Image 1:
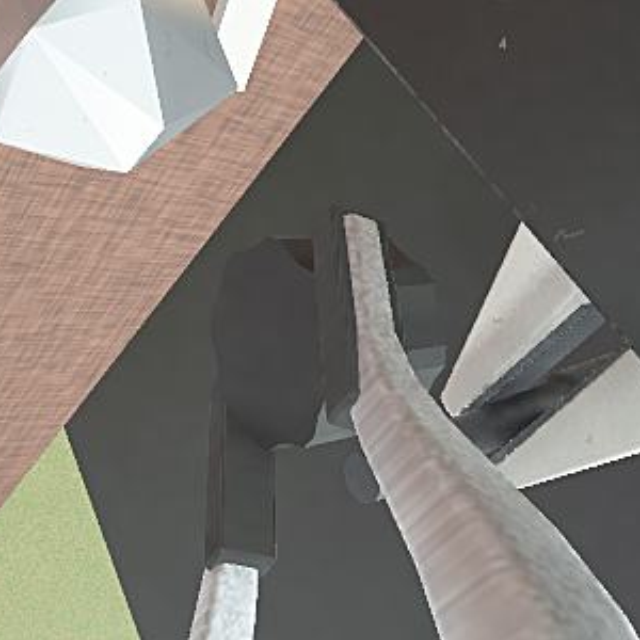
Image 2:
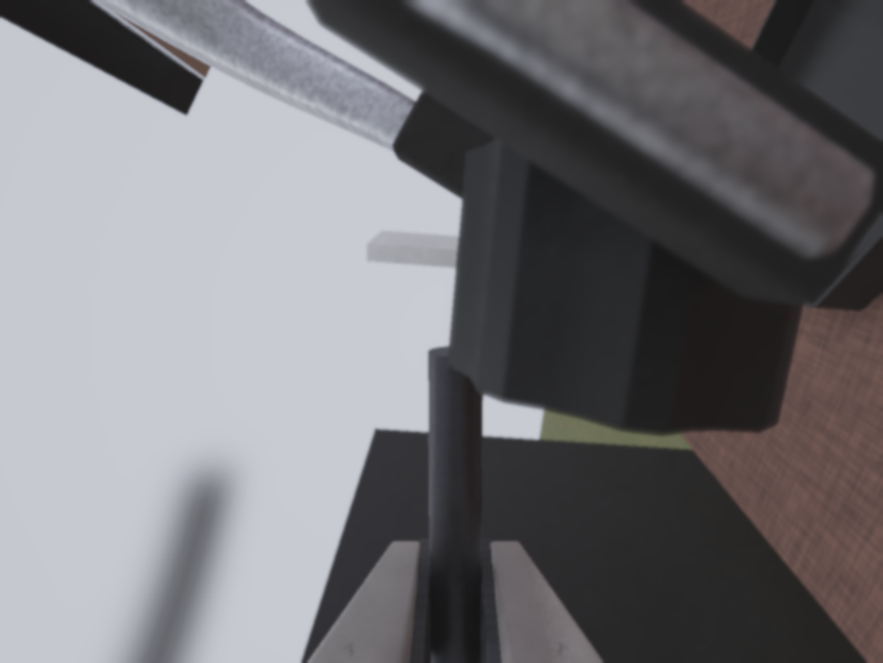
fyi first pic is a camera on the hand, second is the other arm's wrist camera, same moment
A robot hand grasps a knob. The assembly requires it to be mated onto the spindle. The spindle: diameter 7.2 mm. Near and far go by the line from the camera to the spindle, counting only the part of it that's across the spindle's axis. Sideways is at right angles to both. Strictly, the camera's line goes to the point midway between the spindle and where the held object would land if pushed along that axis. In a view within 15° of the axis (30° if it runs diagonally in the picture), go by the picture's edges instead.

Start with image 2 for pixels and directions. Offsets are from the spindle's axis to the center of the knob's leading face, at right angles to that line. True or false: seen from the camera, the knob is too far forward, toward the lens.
True
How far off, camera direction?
17.3 mm too close to the camera.
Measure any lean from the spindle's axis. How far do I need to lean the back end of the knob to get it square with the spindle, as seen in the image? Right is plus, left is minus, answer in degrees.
-5°
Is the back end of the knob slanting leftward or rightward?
It slants rightward.
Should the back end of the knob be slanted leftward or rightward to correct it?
It should be slanted leftward.
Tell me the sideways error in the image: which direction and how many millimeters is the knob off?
Right, 14.6 mm
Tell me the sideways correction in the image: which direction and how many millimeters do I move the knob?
Left, 14.6 mm
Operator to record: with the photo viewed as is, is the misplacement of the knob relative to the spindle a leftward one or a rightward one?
Rightward
